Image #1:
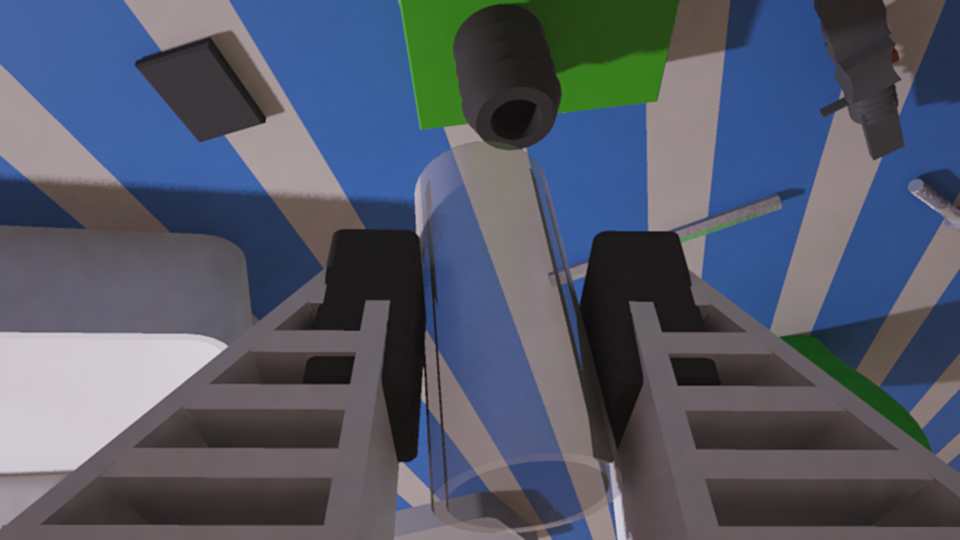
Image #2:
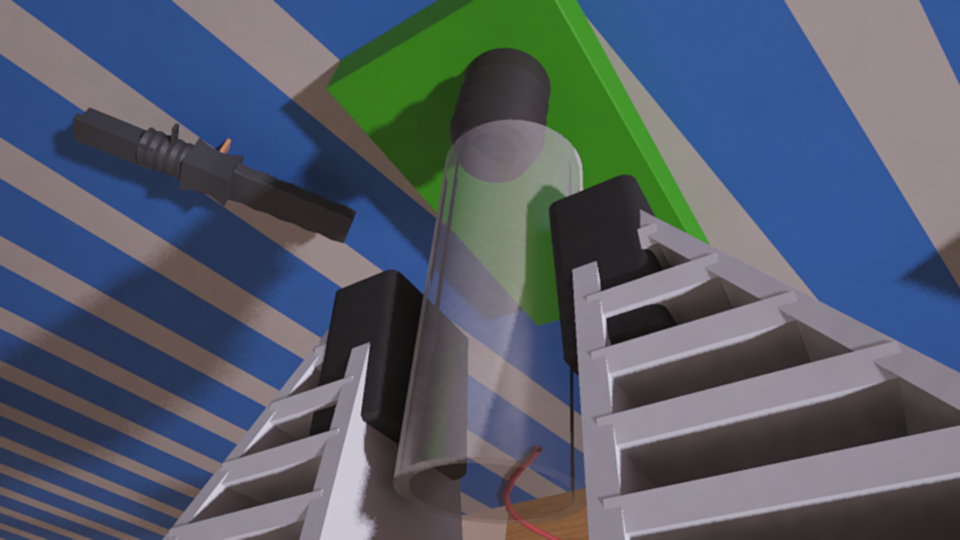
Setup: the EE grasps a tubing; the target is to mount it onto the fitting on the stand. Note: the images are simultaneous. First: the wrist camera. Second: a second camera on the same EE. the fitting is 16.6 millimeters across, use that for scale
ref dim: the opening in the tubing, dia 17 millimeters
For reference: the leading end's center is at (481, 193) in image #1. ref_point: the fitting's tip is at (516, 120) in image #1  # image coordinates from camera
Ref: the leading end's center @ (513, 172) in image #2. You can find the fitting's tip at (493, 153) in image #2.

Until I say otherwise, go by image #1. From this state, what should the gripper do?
Tilt the tubing's tail end 5° farther from the camera, pivoting on its leading end. Shift the tubing 7.6 mm right and 2.0 mm closer to the camera. Then slide it straight on.
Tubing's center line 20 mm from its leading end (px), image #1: (496, 295)
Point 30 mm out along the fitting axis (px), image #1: (551, 270)
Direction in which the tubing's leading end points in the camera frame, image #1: [-0.10, -0.75, 0.66]
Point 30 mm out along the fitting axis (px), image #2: (464, 289)
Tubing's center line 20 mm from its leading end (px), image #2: (505, 281)
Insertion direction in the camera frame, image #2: [0.14, -0.74, 0.66]
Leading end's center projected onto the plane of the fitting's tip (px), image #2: (521, 123)
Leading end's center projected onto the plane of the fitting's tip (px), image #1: (471, 139)
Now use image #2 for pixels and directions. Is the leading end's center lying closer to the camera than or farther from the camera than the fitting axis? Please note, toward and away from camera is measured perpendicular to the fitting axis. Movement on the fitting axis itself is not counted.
Closer
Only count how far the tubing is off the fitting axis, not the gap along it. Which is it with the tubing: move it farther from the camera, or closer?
Move it farther from the camera, 6.9 mm.
